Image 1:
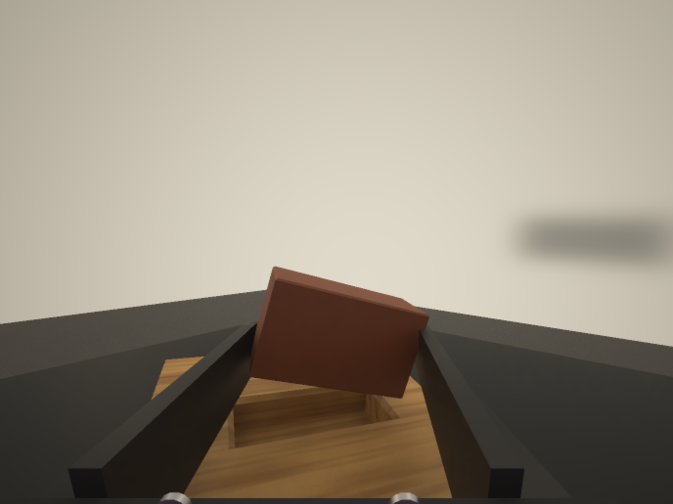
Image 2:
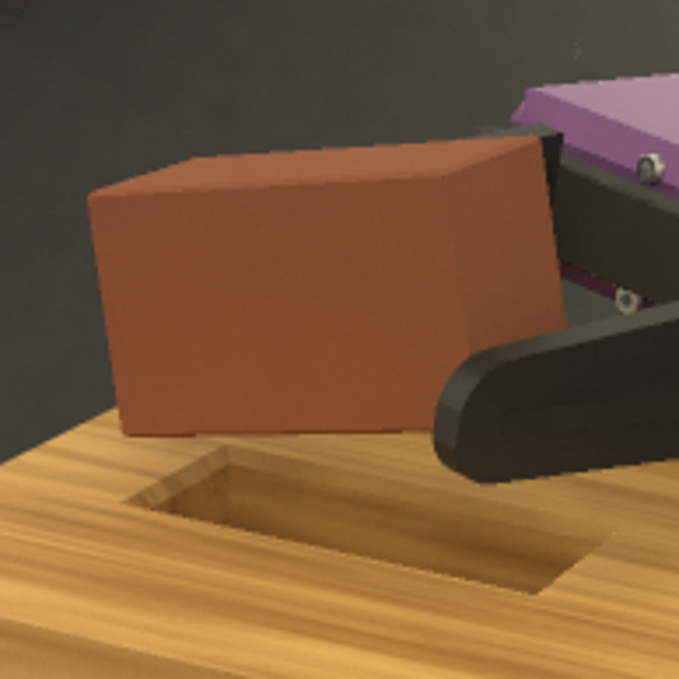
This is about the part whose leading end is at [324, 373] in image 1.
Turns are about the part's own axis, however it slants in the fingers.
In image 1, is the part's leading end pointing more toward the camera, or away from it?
away

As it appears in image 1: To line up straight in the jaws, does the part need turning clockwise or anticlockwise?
clockwise
